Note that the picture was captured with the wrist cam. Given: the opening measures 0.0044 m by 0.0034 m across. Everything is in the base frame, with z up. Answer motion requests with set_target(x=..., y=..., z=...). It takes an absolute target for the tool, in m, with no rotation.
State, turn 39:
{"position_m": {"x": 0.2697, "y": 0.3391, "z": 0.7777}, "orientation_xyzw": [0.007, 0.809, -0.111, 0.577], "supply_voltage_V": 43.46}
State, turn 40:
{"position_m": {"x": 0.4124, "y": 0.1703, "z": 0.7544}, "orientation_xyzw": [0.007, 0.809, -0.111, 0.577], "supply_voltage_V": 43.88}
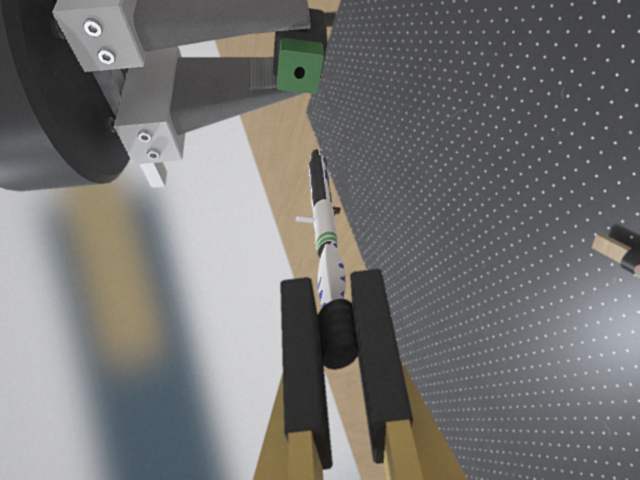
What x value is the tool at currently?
0.4124 m
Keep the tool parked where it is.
set_target(x=0.4124, y=0.1703, z=0.7544)
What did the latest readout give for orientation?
[0.007, 0.809, -0.111, 0.577]
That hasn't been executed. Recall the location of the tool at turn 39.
{"x": 0.2697, "y": 0.3391, "z": 0.7777}
